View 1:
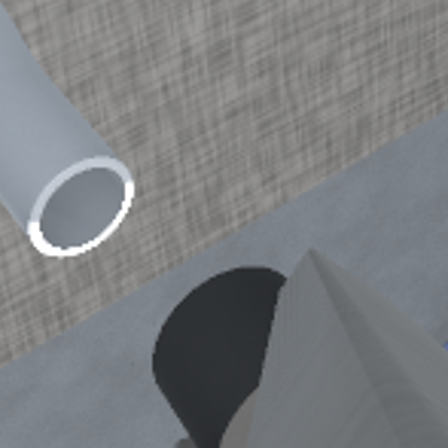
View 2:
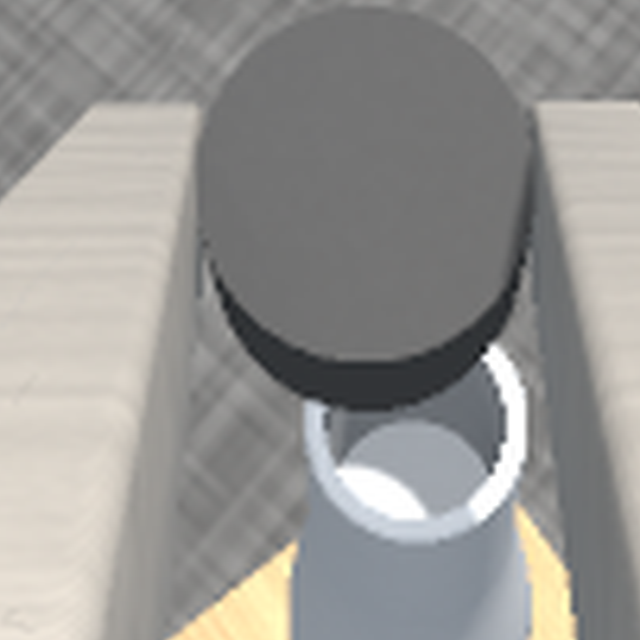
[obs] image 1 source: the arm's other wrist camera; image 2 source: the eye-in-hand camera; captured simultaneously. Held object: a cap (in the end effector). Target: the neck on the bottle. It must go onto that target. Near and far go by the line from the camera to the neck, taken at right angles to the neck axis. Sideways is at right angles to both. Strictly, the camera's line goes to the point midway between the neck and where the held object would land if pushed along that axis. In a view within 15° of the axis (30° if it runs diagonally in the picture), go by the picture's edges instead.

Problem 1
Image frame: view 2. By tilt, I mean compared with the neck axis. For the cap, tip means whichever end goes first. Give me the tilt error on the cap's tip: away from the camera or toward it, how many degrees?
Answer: Away from the camera, 8°
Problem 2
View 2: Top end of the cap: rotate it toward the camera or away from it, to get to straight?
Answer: Away
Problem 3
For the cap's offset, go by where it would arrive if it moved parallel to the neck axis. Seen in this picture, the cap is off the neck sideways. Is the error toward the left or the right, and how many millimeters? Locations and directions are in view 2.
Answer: Toward the left, 2.6 mm
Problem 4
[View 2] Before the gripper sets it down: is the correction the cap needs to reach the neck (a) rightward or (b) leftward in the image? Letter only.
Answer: a
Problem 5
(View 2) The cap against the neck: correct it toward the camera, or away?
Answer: toward the camera
